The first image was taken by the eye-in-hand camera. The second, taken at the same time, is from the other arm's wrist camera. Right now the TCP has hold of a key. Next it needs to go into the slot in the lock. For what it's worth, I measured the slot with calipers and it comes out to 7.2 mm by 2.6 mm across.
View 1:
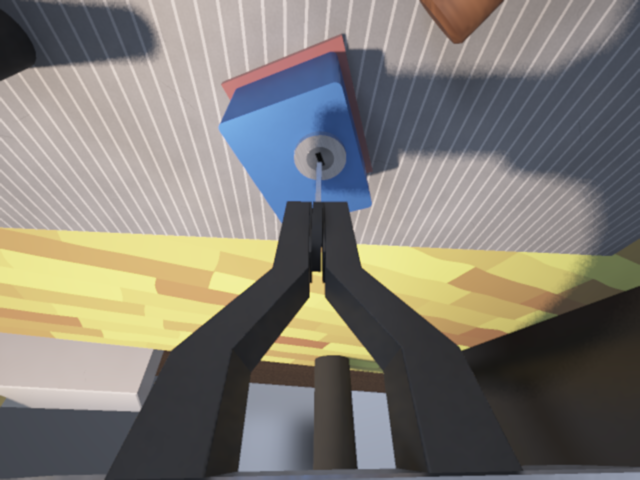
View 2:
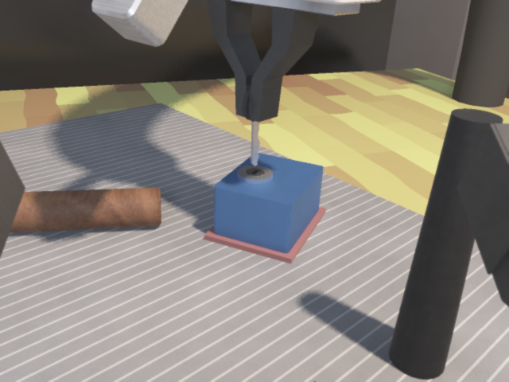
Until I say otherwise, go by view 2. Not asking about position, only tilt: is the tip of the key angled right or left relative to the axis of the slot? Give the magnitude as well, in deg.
right, 1.3 deg
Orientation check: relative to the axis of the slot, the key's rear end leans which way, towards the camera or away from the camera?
towards
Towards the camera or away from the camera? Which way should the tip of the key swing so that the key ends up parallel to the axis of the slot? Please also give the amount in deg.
towards, 3.3 deg
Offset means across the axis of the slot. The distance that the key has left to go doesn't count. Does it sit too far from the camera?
No.
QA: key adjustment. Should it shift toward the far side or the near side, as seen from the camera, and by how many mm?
Far side, 0.9 mm
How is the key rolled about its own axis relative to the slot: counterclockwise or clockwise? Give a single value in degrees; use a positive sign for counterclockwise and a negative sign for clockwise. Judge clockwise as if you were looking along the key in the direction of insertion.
-19.3
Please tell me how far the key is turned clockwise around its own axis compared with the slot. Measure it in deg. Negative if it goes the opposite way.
19.3
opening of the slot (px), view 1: (320, 159)
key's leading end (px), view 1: (319, 165)
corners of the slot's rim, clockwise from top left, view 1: (314, 153), (320, 151), (325, 165), (320, 166)
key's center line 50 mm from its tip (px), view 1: (316, 255)
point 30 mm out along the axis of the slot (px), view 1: (320, 206)
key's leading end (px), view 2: (255, 165)
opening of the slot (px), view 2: (255, 172)
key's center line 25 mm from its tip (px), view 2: (255, 129)
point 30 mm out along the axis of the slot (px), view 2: (257, 128)
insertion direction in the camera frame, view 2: [-0.04, 0.90, 0.44]
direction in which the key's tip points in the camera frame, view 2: [-0.02, 0.87, 0.49]
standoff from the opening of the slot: 5.5 mm
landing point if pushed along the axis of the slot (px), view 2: (254, 172)
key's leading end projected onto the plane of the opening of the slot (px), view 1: (319, 157)
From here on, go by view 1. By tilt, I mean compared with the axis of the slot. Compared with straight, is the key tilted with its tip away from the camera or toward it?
It's tilted with its tip away from the camera.
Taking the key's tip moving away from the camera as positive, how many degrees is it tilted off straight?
3.3°
